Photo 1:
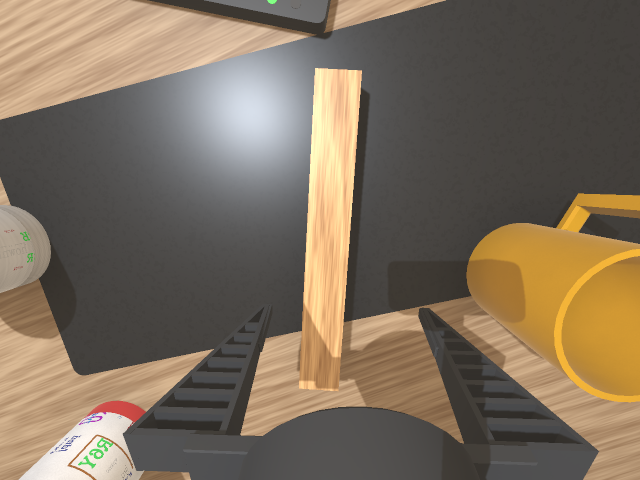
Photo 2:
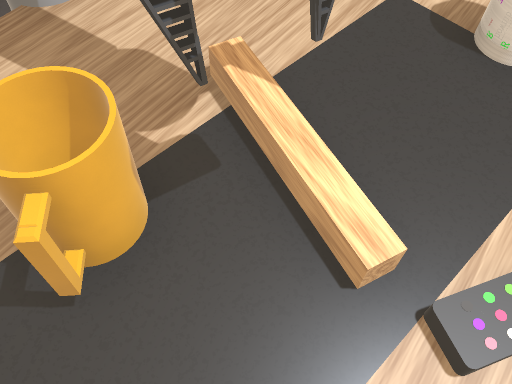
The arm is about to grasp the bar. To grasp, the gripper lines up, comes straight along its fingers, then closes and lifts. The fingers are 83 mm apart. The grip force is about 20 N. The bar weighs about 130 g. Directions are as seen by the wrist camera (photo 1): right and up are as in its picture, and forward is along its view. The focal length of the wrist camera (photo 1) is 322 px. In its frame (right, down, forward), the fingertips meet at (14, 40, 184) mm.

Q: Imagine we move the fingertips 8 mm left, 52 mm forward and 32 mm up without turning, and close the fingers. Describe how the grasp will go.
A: It's held firmly, and lifts cleanly.
